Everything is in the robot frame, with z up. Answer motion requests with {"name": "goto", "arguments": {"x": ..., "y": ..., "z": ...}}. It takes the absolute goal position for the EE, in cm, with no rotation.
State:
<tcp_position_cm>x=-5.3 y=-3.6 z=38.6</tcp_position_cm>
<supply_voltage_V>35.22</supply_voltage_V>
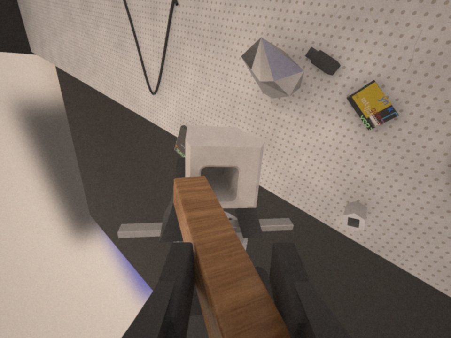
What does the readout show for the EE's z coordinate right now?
38.6
